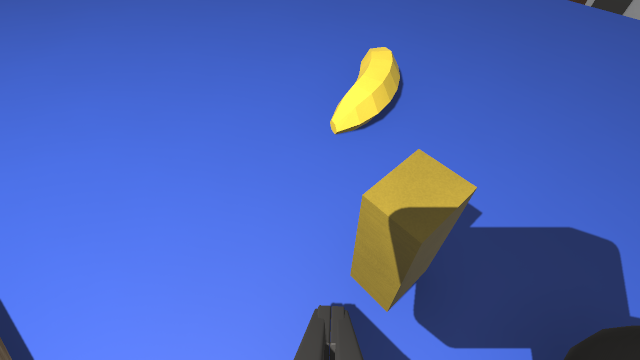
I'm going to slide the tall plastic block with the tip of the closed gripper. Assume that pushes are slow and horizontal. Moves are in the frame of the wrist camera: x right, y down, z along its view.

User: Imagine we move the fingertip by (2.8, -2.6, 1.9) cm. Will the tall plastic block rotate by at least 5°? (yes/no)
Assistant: yes
